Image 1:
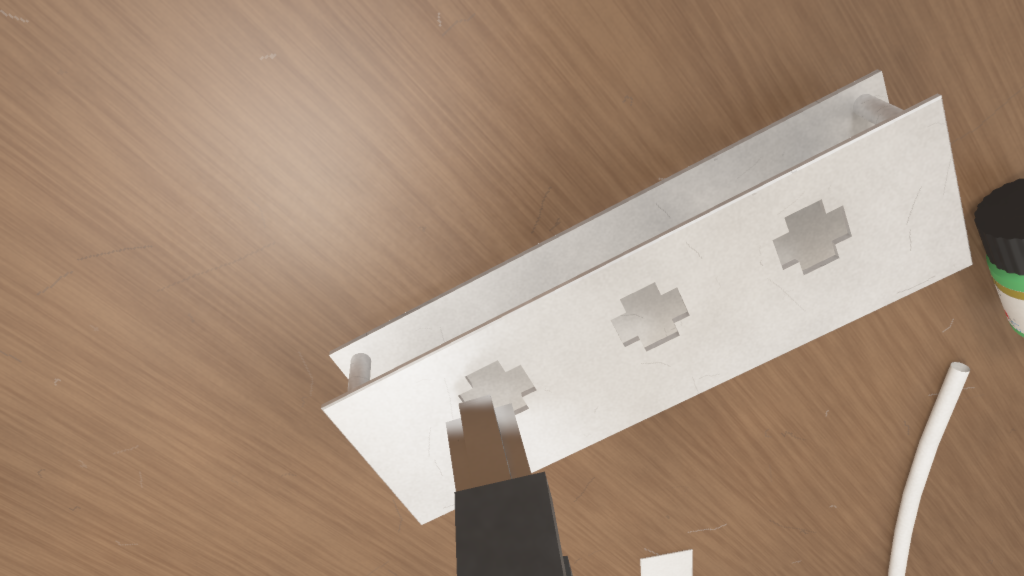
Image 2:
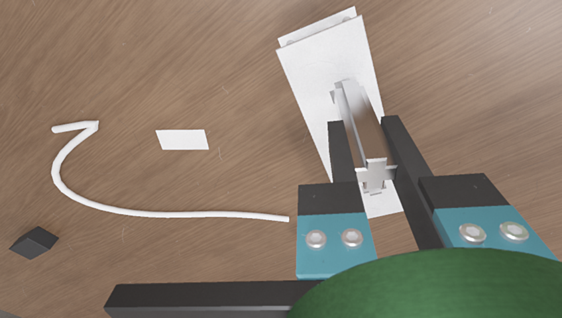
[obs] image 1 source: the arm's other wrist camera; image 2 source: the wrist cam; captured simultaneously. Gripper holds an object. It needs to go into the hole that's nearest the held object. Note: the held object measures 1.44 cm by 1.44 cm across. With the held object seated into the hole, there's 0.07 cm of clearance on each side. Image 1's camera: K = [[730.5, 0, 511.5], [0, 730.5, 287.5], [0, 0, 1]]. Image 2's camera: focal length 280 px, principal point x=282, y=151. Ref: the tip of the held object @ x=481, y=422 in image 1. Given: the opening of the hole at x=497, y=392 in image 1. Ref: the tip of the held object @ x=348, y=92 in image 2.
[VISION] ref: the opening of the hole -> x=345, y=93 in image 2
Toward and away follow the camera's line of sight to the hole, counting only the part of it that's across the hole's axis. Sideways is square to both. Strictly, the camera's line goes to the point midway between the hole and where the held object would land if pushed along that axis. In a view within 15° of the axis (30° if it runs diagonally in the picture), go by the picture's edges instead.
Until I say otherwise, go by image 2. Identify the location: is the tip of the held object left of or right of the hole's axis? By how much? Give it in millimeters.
Right, 1.5 mm
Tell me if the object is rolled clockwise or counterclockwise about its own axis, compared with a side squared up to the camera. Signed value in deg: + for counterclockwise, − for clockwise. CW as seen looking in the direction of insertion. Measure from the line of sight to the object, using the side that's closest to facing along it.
-16
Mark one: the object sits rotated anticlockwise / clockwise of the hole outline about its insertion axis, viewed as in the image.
clockwise
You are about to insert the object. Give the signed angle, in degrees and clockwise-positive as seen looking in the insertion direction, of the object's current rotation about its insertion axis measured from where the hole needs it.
+14°
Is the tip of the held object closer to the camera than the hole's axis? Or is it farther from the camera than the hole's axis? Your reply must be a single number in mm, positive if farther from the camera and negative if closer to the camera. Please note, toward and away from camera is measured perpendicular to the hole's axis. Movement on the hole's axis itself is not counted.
-4.2
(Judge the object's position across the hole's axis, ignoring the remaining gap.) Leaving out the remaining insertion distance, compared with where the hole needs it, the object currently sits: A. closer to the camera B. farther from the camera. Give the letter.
A
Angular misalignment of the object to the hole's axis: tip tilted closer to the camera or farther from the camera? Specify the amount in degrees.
Closer, 3°
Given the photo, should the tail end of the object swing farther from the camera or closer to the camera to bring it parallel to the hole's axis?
Closer
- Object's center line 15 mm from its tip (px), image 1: x=492, y=470
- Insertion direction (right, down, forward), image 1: [-0.13, -0.49, 0.86]
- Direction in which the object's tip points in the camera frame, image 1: [-0.17, -0.46, 0.87]
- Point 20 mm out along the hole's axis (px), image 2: x=350, y=111
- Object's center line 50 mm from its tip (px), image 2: x=369, y=157
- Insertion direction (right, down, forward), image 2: [0.04, -0.60, 0.80]
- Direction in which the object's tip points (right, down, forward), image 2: [0.03, -0.64, 0.77]
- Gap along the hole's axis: 9.1 mm
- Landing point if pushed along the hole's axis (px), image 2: x=346, y=85
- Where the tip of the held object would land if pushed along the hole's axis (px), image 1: x=478, y=396
